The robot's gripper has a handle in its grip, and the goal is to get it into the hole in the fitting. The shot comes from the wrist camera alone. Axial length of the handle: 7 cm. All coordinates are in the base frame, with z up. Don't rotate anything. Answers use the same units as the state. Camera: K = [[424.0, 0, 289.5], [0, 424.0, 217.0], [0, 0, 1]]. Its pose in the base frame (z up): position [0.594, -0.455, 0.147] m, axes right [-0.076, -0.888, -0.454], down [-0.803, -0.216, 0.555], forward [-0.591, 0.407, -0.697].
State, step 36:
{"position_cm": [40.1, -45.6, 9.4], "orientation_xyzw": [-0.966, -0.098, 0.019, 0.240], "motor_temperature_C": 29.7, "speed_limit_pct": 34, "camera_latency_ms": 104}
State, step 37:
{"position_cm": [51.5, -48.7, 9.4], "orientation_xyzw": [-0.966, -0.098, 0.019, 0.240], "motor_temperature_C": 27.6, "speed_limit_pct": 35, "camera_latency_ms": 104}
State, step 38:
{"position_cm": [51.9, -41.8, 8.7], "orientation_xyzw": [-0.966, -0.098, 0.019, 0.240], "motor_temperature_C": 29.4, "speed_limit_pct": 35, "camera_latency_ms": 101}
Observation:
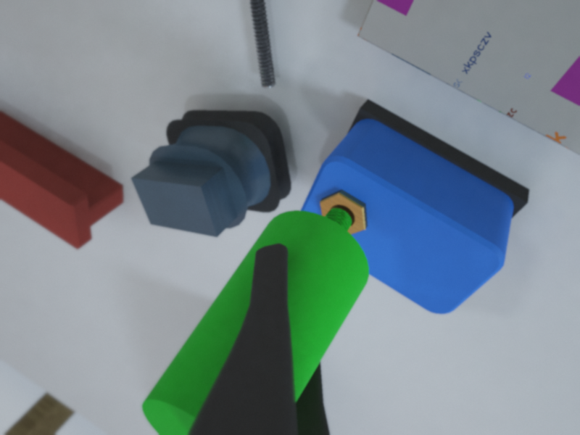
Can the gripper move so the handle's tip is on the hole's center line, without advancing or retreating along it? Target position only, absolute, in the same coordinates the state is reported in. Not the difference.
[51.0, -41.4, 8.7]
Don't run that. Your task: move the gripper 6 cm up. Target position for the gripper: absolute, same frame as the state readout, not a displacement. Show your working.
Now at [51.9, -41.8, 8.7]
Move by [0.0, 0.0, 6.0]
x: 51.9 + 0.0 = 51.9
y: -41.8 + 0.0 = -41.8
z: 8.7 + 6.0 = 14.7
Answer: [51.9, -41.8, 14.7]
